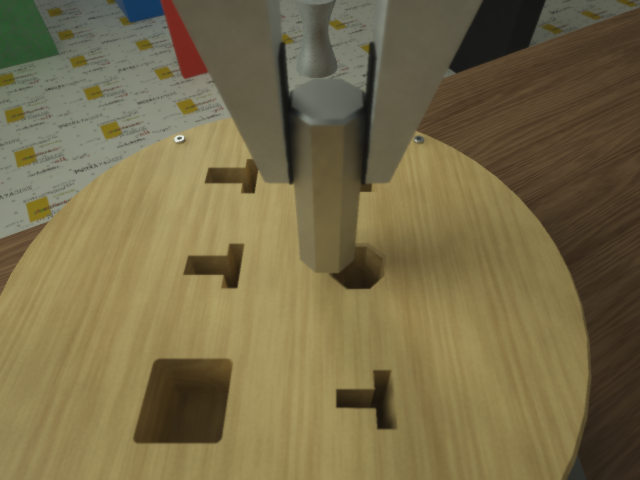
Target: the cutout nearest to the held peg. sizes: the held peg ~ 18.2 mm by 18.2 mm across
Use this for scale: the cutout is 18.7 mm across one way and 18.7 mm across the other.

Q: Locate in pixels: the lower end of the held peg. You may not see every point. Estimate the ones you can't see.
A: (327, 252)
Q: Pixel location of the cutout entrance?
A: (357, 265)
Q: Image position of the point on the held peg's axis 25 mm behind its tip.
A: (327, 202)
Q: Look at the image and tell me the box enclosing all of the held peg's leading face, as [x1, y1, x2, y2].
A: [303, 234, 351, 272]
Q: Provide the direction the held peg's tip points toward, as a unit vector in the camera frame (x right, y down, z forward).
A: [0.00, 0.62, 0.79]
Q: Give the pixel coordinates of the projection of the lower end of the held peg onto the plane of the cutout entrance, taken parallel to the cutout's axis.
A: (327, 265)
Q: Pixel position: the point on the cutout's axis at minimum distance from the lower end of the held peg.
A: (359, 252)
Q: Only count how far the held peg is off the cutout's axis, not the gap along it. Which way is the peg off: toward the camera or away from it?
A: Toward the camera, 1 mm.
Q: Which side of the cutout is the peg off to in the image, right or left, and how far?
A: Left, 11 mm
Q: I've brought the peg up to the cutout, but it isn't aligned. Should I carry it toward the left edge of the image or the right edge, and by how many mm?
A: The right edge, 11 mm
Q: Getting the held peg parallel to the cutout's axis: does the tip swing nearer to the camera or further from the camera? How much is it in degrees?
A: Nearer, 1 degree
